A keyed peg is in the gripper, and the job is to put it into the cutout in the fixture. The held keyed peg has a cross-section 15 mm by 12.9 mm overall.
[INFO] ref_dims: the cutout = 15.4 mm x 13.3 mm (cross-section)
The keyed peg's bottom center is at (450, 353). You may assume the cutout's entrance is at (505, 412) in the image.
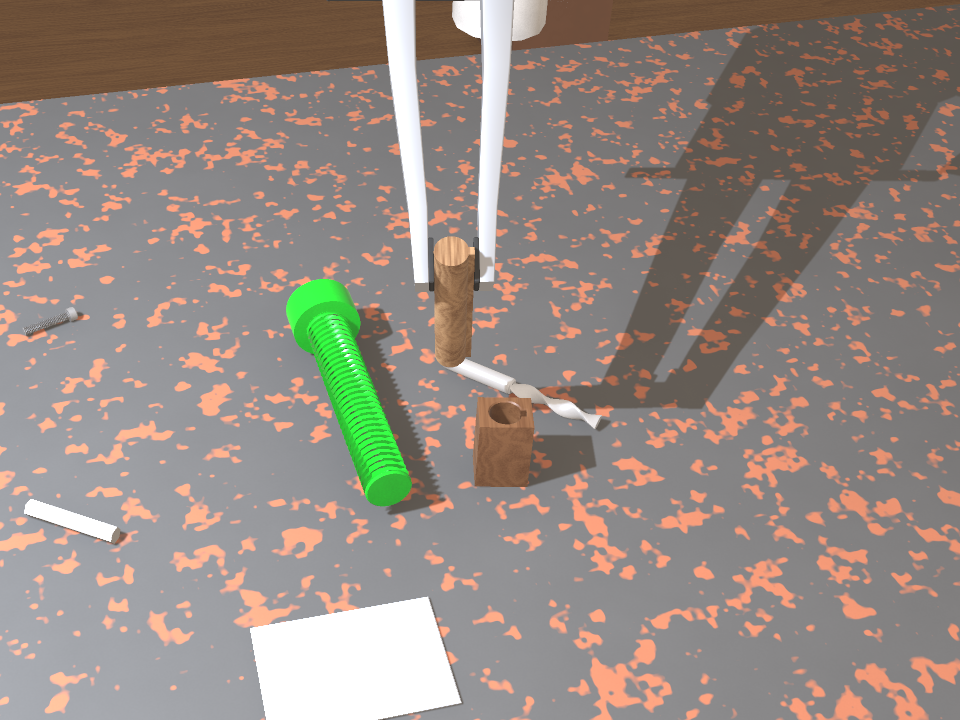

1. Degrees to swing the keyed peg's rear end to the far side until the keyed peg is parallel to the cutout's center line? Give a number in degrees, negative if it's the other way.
22
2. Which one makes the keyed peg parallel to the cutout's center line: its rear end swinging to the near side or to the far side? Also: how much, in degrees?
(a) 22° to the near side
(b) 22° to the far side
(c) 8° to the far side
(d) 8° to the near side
b
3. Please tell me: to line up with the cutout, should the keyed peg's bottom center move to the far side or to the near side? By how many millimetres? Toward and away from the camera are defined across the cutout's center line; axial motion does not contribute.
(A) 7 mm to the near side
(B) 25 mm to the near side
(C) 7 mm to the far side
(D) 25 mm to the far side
B
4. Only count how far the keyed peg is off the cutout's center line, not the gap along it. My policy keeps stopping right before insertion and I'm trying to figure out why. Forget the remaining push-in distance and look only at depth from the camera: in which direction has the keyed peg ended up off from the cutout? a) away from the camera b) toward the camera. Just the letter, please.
a
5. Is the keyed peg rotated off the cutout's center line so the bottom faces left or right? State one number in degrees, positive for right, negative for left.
1
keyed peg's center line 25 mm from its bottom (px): (450, 324)
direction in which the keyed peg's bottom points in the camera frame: [-0.03, 0.48, 0.88]
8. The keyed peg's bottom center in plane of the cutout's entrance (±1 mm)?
no
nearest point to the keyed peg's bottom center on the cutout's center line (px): (507, 398)
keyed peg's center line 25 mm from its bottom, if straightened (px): (453, 306)
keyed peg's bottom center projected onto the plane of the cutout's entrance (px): (449, 368)
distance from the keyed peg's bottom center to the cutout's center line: 35 mm
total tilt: 22°
